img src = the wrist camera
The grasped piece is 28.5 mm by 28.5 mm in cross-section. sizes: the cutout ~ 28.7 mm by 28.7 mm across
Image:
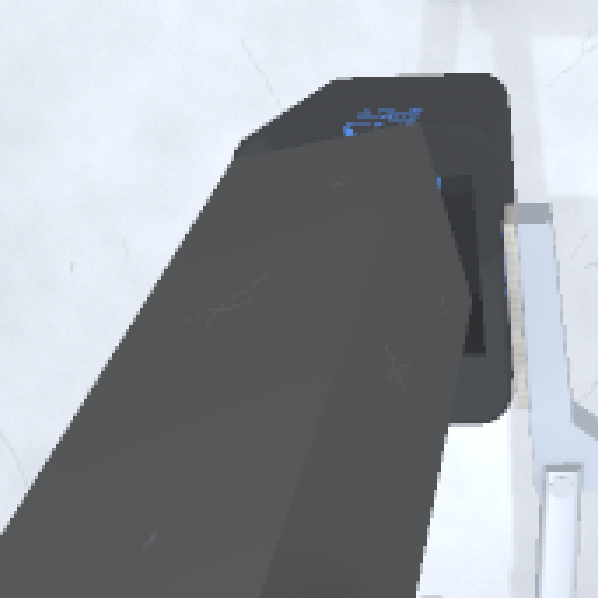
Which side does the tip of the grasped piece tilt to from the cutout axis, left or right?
right
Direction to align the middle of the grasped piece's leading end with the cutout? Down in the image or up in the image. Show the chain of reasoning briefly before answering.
Tip at (356, 232), cutout at (389, 271)
Gap along the axis ≈ 10.4 mm
Pushed straight in, it lands at (364, 220)
Its miss has a component of 51.5 px up in the image
Scale that way ≈ 6.38 px/mm
Offset = 51.5 / 6.38 = 8.1 mm
Answer: down
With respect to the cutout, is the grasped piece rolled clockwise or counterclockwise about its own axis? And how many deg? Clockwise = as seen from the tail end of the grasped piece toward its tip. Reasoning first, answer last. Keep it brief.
Across its tip, its midline runs from (266, 250) to (447, 214)
Matched to the cutout, that would run from (262, 235) to (450, 230)
So it's rolled about 10° counterclockwise
Answer: counterclockwise, 10°
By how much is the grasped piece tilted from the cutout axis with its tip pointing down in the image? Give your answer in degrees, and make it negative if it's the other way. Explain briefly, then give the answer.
Tip at (356, 232)
50 mm back along its center line: (295, 396)
If it were straight, that would be at (304, 313)
The difference has a component of 85.6 px down in the image
At about 8.17 px/mm, that's 85.6 / 8.17 = 10.5 mm
Its tail end leans asin(10.5 / 50) = 12° that way, so its tip points up in the image
Answer: -12
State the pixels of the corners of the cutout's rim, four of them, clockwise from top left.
(287, 182), (471, 175), (485, 354), (311, 362)
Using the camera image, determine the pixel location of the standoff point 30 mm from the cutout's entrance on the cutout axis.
(368, 317)
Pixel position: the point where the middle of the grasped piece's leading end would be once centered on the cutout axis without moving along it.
(382, 285)
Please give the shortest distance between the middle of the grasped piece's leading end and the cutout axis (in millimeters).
8.8 mm
